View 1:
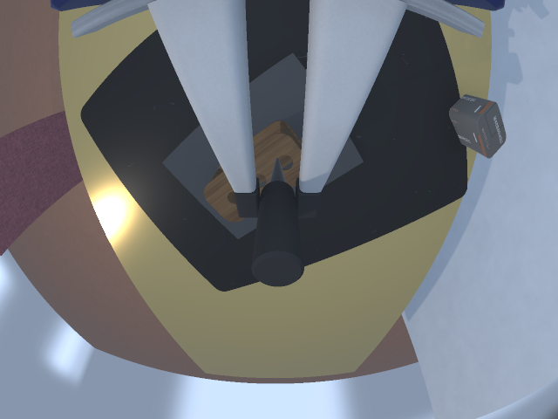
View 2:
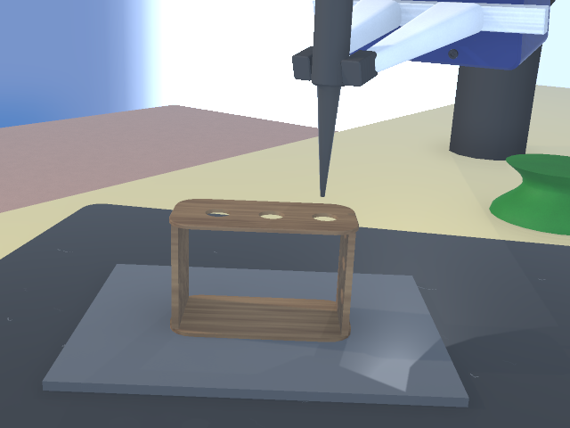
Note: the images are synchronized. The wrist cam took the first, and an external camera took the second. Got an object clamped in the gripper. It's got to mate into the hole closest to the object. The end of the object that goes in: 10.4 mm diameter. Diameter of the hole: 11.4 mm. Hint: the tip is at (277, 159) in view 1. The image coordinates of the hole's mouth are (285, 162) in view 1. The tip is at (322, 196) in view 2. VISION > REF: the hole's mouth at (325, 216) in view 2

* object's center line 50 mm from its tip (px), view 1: (277, 196)
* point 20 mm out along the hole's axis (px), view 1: (286, 174)
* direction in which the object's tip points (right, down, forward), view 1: [-0.01, -0.53, 0.84]
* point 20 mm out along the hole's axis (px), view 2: (327, 172)
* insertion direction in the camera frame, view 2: [-0.04, 0.95, 0.29]
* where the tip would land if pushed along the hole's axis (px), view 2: (321, 212)
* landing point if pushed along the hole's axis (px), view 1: (277, 155)
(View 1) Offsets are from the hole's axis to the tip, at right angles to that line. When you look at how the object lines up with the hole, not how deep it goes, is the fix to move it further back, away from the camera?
Yes
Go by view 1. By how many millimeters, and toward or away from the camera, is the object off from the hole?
5.4 mm toward the camera.
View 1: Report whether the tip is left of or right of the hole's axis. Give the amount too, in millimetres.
left, 4.9 mm
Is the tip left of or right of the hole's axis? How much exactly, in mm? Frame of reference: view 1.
left, 4.9 mm
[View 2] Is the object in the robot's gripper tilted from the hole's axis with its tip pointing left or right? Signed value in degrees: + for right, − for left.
0.0
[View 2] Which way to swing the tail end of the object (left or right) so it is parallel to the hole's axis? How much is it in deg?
0.0°
